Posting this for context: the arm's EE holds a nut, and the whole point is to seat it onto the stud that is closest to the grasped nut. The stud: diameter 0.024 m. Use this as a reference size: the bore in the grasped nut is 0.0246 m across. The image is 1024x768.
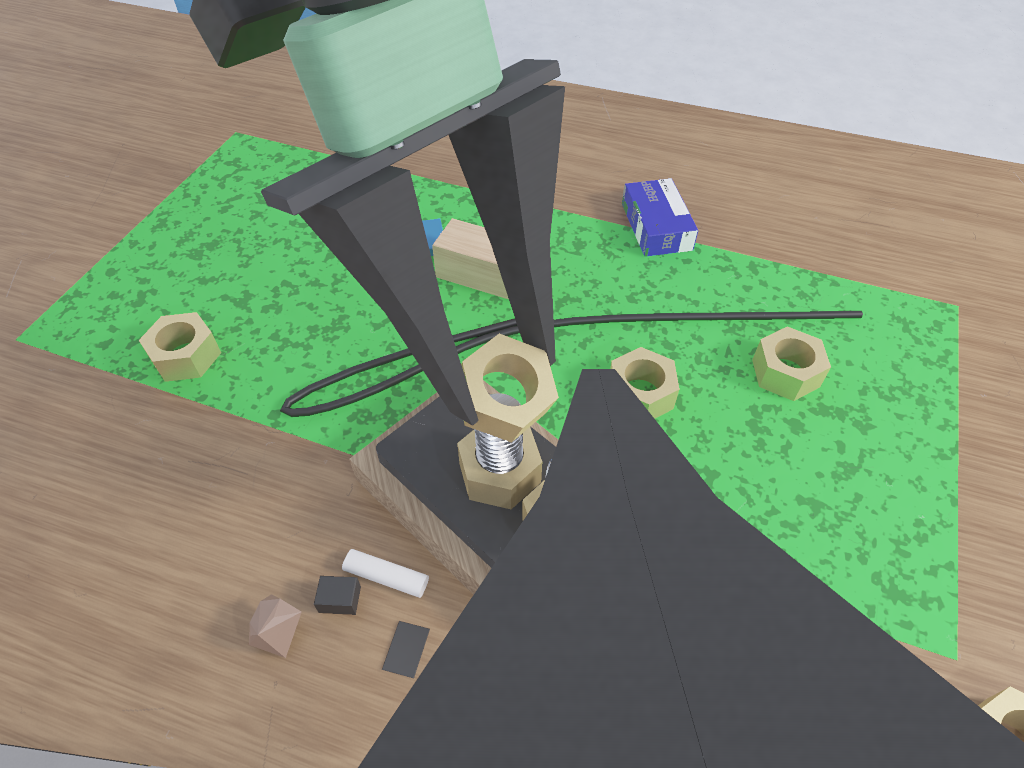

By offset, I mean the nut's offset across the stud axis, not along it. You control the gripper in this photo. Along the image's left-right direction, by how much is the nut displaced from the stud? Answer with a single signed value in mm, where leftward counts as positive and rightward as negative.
-1.0 mm
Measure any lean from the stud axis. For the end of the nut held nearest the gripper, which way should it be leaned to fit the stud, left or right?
left
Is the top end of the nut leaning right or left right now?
Right
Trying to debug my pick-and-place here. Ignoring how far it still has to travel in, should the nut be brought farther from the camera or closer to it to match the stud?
Closer
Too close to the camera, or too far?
Too far.
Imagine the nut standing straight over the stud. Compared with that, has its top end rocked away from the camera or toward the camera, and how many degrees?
Toward the camera, 15 degrees.
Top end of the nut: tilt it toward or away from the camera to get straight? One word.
away
